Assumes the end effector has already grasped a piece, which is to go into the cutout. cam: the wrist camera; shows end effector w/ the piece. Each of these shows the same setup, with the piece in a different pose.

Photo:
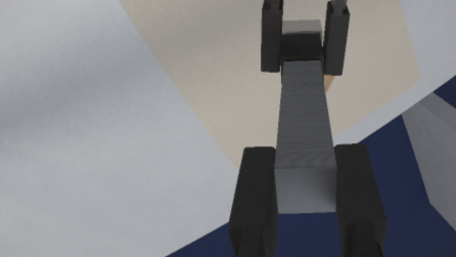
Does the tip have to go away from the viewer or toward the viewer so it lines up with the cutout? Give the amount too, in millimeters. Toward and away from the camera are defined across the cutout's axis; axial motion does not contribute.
0.0 mm
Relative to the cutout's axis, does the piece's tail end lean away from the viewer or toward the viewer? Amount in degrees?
0 degrees
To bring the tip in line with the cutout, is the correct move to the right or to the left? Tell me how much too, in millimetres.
0.0 mm
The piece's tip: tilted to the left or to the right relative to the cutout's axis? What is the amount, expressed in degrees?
0 degrees
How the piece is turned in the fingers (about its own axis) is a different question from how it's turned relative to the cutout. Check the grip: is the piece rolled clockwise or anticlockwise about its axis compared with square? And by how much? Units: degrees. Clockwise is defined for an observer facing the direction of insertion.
0 degrees
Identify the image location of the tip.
(302, 77)
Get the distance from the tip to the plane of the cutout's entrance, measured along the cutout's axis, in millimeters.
1.4 mm

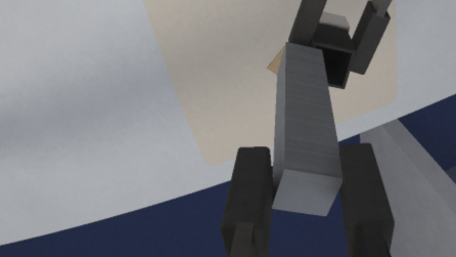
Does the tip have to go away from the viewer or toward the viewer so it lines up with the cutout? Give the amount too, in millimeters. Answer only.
Away, 4.4 mm
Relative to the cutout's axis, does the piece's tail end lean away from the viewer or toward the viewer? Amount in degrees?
Away, 7 degrees
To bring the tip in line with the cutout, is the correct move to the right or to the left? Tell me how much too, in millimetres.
Right, 13.7 mm
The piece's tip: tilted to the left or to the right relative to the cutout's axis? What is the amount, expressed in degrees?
0 degrees
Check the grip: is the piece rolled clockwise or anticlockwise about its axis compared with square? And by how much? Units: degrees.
Clockwise, 17 degrees
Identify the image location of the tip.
(299, 61)
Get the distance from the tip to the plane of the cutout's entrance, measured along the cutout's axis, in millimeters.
1.4 mm
